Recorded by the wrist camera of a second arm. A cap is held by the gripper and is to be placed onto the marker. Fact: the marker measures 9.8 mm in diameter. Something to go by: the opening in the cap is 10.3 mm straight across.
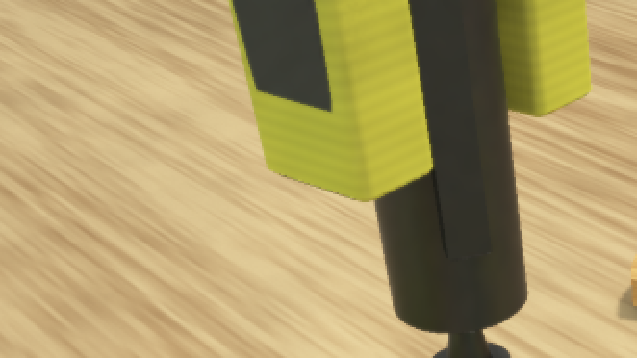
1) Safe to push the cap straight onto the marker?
Yes. It's lined up and straight, so push it straight on.

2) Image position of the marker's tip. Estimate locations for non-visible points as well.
(463, 317)

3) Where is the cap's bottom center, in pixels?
(461, 301)

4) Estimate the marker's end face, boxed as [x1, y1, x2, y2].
[449, 310, 477, 325]

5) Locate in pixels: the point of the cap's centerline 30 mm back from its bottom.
(418, 9)

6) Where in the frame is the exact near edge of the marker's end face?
(464, 324)

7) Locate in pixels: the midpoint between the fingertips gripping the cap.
(440, 129)

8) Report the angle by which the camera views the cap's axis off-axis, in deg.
61.0 deg

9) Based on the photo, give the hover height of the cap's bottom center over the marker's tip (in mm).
2.0 mm

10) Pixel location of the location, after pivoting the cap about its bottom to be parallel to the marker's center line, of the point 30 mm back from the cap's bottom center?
(418, 9)

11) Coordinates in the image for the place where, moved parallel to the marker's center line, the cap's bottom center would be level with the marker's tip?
(463, 317)

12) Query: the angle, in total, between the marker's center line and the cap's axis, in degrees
0.0 deg
